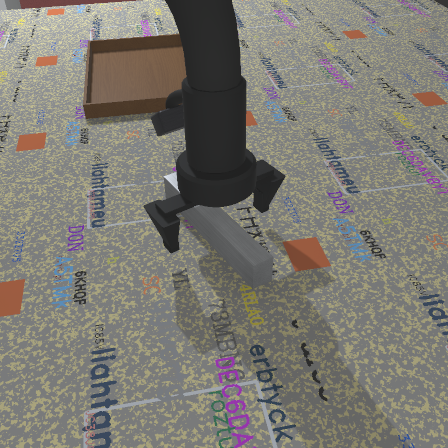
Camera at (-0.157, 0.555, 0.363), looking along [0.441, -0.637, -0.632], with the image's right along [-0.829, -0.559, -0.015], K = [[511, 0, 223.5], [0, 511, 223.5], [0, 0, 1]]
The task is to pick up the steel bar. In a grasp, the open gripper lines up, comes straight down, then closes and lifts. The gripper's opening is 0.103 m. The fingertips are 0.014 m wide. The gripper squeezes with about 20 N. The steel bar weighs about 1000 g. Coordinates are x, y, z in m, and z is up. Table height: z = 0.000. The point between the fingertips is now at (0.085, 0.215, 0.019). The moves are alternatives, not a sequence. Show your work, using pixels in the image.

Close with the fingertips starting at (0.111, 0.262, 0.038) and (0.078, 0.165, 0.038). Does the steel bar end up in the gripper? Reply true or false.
Open fingertips: (169, 227) and (249, 190)
Their height above the table: 0.038 m
Way in: clear.
Between the pads: nothing. They close 0.007 m short of it.
Answer: false

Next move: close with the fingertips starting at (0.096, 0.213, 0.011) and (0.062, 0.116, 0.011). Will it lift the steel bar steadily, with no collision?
Open fingertips: (211, 227) and (282, 193)
Their height above the table: 0.011 m
Way in: a finger hits the steel bar at (207, 220).
Answer: No.

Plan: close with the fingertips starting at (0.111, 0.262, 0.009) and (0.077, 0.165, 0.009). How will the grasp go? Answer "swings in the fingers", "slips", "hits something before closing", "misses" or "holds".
Open fingertips: (172, 249) and (249, 212)
Their height above the table: 0.009 m
Way in: clear.
The fingers overlap it by 0.022 m from their tips.
Width at the pads: 0.023 m
Once gripped, the pads press on it head-on.
Weight: about 1000 g
Center of mass: (213, 224), 0.001 m horizontally from the middle of where it's gripped
The pads can hold that.
Answer: holds

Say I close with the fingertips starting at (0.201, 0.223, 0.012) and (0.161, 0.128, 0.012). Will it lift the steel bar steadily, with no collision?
Open fingertips: (131, 200) and (207, 172)
Their height above the table: 0.012 m
Way in: clear.
The fingers overlap it by 0.019 m from their tips.
Width at the pads: 0.022 m
Once gripped, the pads press on it head-on.
Weight: about 1000 g
Center of mass: (213, 224), 0.089 m horizontally from the middle of where it's gripped
That's more twist than the pads can resist.
Answer: No.

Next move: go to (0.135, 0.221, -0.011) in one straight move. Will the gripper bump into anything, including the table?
Path of the gripper's tip: (218, 226) to (179, 234)
Height above the table: 0.019 m to -0.011 m
After 0.037 m, a finger hits the table at (234, 209).
Answer: Yes

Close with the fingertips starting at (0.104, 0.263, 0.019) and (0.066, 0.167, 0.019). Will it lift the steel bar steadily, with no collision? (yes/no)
Open fingertips: (175, 245) and (257, 209)
Their height above the table: 0.019 m
Way in: clear.
The fingers overlap it by 0.013 m from their tips.
Width at the pads: 0.022 m
Once gripped, the pads press on it head-on.
Weight: about 1000 g
Center of mass: (213, 224), 0.010 m horizontally from the middle of where it's gripped
The pads can hold that.
Answer: yes
